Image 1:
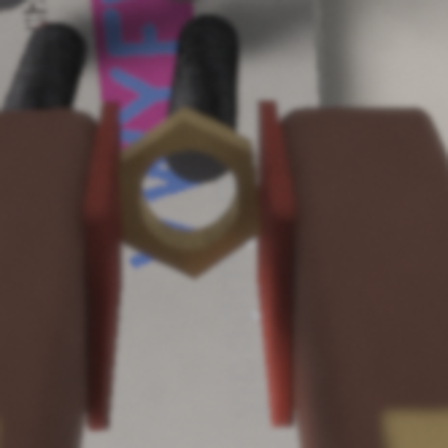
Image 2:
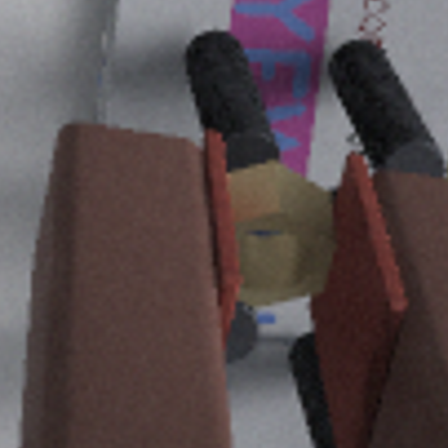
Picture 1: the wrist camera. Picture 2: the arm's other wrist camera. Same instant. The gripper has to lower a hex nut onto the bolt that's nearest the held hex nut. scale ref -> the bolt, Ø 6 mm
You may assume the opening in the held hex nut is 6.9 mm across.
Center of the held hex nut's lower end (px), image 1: (189, 181)
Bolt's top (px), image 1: (199, 152)
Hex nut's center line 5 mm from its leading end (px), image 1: (189, 199)
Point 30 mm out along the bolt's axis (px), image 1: (174, 443)
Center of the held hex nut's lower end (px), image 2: (263, 206)
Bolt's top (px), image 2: (248, 164)
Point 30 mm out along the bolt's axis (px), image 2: (329, 423)
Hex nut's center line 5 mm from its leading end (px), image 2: (267, 260)
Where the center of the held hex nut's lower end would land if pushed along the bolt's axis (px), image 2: (252, 172)
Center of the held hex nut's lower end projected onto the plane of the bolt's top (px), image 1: (192, 145)
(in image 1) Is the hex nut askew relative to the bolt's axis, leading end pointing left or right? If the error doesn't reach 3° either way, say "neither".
neither
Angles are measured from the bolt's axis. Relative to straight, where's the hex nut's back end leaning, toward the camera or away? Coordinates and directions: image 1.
It's leaning toward the camera.
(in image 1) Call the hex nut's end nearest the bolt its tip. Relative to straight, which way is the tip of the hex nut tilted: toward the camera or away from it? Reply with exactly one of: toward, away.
away
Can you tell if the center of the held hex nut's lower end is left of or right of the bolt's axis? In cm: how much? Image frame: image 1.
0.06 cm left
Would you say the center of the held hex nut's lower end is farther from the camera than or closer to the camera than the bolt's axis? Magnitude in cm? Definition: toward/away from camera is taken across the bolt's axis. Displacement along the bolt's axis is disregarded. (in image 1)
0.06 cm closer
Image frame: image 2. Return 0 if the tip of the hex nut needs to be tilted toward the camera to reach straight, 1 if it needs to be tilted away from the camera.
1
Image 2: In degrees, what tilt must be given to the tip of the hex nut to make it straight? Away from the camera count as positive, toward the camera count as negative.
+15°
